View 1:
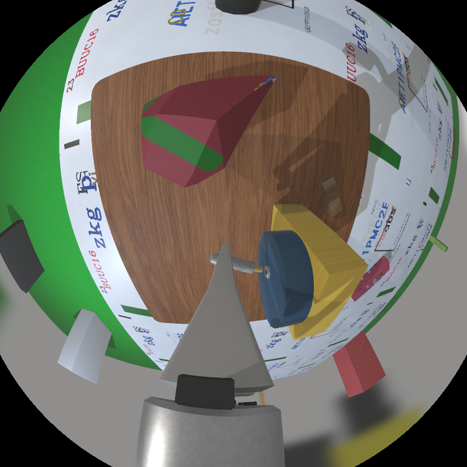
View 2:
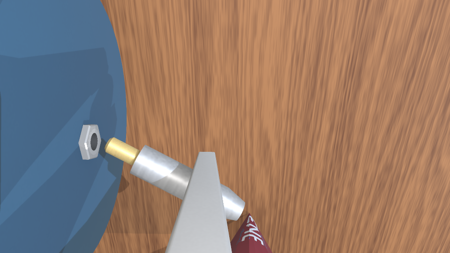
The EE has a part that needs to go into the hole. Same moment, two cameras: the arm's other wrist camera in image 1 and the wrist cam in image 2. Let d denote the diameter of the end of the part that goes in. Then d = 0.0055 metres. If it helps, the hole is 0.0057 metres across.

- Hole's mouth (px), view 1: [266, 271]

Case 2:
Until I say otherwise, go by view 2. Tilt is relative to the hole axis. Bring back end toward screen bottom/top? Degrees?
Toward screen top, 25.8°

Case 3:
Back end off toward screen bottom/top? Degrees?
Toward screen bottom, 25.8°
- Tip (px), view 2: [107, 143]

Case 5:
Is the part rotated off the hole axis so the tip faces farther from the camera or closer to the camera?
Closer

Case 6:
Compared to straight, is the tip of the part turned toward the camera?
Yes
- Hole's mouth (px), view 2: [94, 141]
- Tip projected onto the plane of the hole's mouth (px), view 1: [265, 269]
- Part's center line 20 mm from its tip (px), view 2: [162, 171]
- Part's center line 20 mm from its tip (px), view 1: [243, 265]
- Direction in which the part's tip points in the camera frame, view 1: [0.88, 0.28, 0.38]
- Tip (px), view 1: [262, 269]

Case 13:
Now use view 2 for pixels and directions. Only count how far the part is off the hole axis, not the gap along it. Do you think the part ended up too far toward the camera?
No

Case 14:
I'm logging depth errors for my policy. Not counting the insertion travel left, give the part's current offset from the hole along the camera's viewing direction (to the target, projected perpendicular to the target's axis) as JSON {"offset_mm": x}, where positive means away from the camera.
{"offset_mm": 2.3}
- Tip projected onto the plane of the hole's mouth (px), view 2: [96, 143]
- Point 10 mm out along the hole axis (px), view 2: [124, 142]
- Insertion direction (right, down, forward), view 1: [1.00, -0.06, 0.06]
